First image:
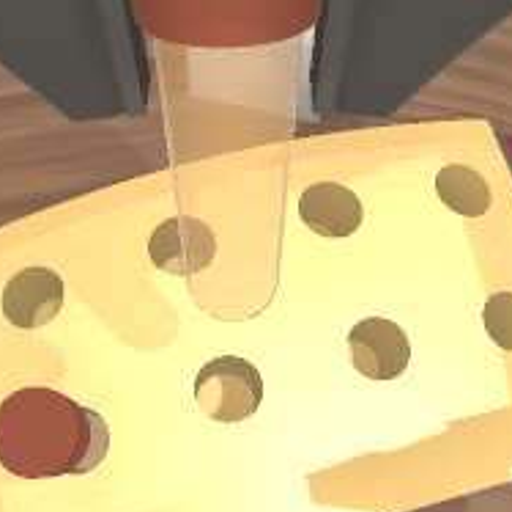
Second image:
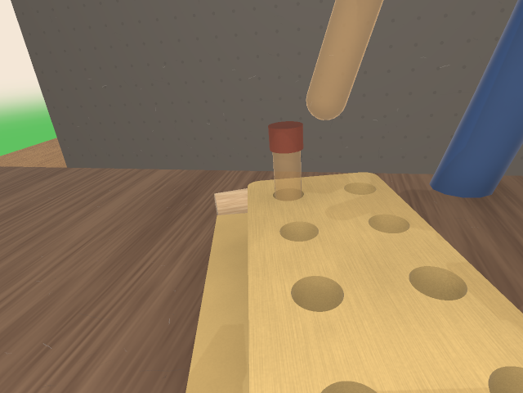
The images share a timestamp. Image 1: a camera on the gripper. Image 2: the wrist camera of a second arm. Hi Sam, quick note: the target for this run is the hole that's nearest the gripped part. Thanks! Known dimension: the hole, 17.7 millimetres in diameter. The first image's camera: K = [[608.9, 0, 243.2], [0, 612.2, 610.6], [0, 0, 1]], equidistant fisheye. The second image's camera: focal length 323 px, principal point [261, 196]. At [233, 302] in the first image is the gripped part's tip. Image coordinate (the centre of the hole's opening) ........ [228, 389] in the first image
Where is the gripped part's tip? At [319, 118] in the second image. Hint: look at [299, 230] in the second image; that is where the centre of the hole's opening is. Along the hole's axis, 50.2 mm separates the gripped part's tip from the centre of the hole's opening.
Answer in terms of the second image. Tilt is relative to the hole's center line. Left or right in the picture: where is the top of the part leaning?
Right
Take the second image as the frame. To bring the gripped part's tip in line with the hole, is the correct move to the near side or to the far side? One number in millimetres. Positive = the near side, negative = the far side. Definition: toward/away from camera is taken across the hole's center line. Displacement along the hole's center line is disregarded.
0
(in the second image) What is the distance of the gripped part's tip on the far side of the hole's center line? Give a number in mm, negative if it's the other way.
0
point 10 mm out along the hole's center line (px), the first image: [230, 383]
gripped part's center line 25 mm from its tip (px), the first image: [231, 207]
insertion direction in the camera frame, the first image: [-0.06, -0.23, 0.97]
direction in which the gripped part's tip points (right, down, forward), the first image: [0.00, 0.08, 1.00]
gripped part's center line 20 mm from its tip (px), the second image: [337, 64]
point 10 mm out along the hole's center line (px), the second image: [298, 211]
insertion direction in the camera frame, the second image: [0.07, 0.91, 0.41]
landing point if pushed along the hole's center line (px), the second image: [319, 231]
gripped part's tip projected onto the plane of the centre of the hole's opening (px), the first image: [225, 353]
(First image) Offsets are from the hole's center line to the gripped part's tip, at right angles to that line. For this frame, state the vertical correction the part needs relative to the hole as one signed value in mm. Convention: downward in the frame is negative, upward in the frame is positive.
-9 mm
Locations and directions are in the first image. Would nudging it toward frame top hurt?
Yes
